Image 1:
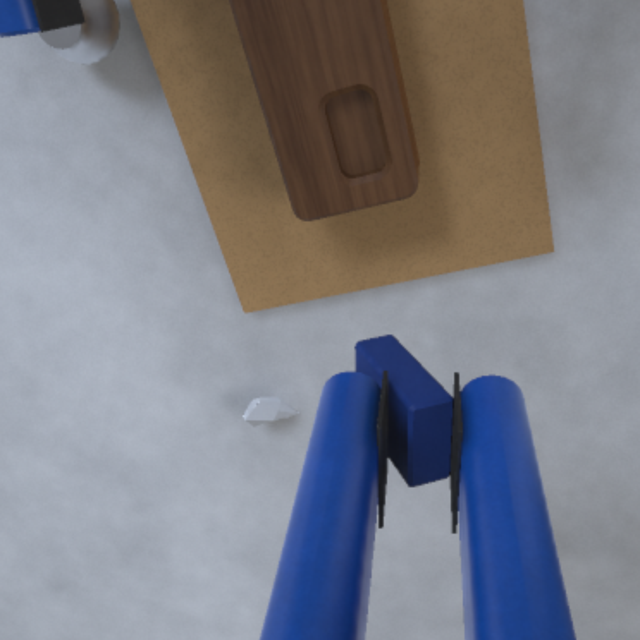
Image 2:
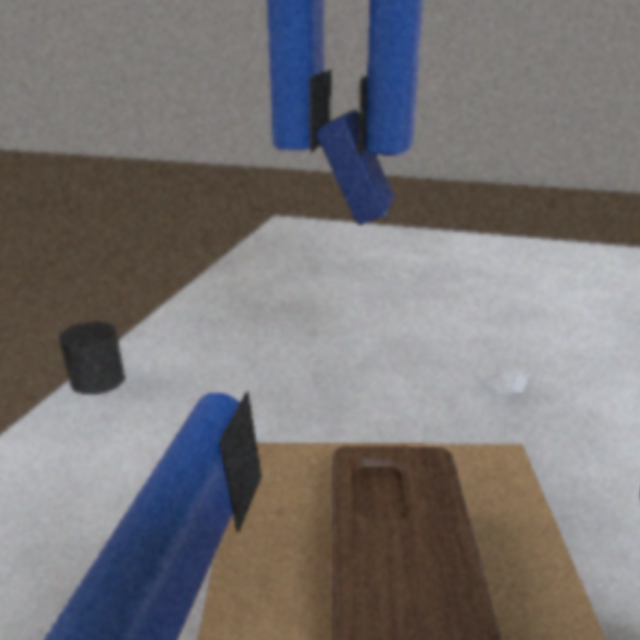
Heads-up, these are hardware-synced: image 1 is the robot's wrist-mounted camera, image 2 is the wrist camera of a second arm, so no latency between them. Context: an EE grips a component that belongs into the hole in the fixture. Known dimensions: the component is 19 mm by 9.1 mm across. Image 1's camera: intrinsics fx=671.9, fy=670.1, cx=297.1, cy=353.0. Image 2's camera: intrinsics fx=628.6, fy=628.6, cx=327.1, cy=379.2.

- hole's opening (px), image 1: (355, 136)
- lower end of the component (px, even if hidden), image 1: (374, 374)
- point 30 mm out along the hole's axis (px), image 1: (344, 163)
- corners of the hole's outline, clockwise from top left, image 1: (320, 101), (369, 87), (388, 171), (342, 182)
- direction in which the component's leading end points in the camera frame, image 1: [-0.29, -0.45, 0.85]
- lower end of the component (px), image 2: (377, 212)
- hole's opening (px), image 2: (381, 487)
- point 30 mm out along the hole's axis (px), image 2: (386, 403)
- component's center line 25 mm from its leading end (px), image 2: (340, 128)
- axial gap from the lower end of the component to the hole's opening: 72.3 mm
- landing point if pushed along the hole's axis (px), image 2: (368, 418)
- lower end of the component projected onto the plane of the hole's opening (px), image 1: (390, 252)
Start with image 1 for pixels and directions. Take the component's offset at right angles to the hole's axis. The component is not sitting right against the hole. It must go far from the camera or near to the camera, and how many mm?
Near to the camera, by 31.9 mm.
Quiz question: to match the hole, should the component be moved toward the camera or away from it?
Toward it
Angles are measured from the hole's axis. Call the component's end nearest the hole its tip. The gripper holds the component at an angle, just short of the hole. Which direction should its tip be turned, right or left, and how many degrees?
Right, 26 degrees
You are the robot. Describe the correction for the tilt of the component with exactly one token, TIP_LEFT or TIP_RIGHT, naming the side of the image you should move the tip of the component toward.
TIP_RIGHT
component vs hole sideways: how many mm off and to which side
18.1 mm, right
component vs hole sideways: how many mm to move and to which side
18.1 mm, left
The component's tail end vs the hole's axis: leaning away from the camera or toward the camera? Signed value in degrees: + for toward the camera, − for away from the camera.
+7
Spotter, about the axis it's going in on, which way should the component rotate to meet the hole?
Counterclockwise
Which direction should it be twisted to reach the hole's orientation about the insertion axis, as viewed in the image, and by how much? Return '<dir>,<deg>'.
counterclockwise,12
